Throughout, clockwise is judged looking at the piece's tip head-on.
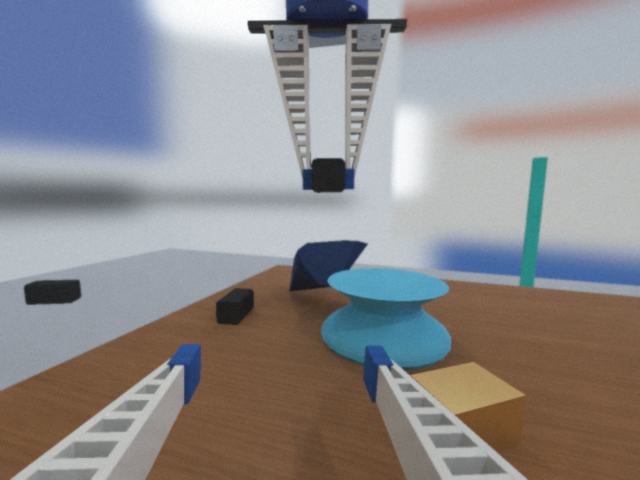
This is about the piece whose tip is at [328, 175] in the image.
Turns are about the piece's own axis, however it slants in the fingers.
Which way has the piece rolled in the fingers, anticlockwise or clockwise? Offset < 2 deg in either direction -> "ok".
ok
